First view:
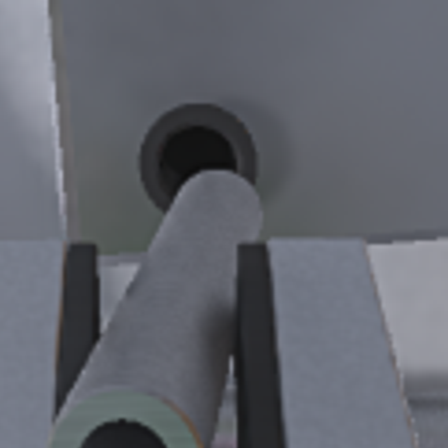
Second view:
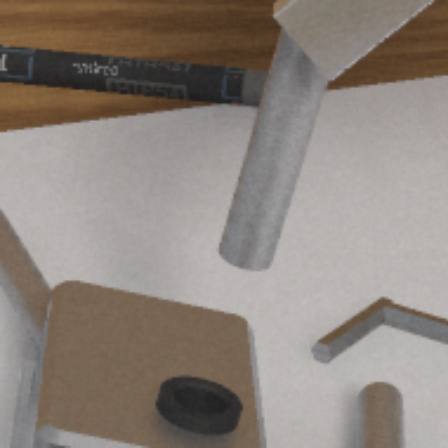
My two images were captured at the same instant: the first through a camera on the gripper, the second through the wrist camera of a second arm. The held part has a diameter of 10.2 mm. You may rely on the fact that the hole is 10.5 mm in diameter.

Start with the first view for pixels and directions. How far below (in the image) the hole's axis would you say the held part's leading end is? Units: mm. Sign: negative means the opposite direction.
1

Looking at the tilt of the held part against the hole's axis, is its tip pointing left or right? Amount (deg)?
6° right
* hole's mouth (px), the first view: (198, 165)
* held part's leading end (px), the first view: (217, 213)
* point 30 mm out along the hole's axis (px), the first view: (204, 207)
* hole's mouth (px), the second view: (201, 397)
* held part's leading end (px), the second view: (245, 255)
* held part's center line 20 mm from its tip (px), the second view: (273, 160)
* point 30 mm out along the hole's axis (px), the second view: (240, 256)
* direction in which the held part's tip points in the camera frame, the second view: [-0.24, 0.83, 0.50]
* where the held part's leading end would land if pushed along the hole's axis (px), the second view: (206, 395)
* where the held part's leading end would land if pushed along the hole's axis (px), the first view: (210, 171)

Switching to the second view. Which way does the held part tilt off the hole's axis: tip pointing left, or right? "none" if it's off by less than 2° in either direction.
none
